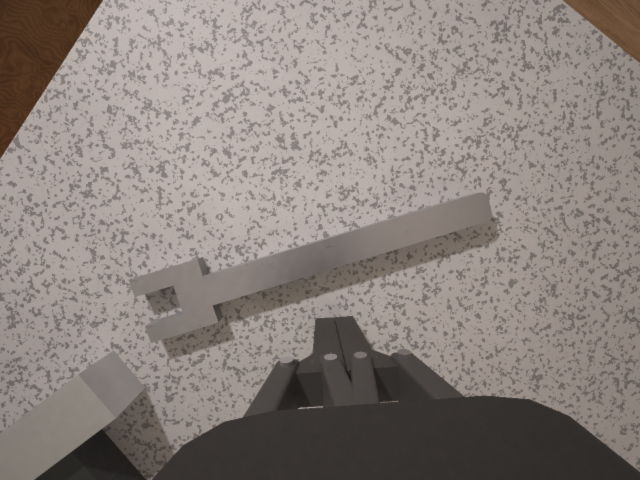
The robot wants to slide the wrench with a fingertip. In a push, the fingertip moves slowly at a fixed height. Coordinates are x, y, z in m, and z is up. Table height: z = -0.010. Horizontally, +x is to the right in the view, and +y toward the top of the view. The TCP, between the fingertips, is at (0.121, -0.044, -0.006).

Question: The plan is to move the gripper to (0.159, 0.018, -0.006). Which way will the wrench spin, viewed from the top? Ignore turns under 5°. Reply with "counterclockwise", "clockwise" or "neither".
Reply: counterclockwise

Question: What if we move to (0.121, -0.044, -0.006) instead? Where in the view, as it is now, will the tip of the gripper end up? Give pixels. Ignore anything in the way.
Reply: (335, 328)
